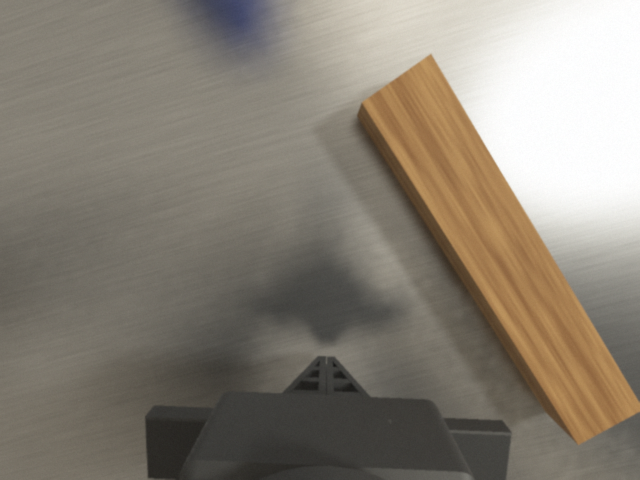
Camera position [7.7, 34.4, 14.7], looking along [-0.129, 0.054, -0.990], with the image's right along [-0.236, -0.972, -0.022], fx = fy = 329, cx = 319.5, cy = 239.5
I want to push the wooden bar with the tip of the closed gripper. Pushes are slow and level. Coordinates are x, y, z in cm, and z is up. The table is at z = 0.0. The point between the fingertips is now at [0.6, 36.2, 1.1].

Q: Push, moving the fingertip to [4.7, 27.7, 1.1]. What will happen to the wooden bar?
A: It slides, and turns clockwise by about 20° (seen from above).
